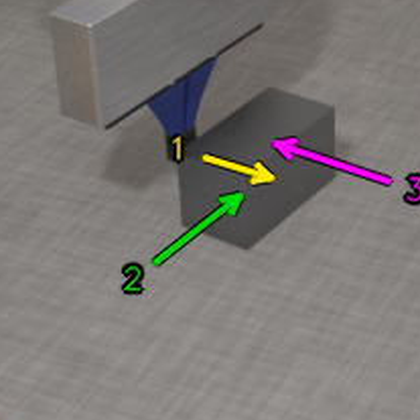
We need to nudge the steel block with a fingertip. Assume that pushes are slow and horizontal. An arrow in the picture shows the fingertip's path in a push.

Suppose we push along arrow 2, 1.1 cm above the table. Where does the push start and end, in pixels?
From (156, 262) to (239, 196)

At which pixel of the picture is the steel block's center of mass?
(258, 165)

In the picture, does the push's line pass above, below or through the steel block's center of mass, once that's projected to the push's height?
Through it

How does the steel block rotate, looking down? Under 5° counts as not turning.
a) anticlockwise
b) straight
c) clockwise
b
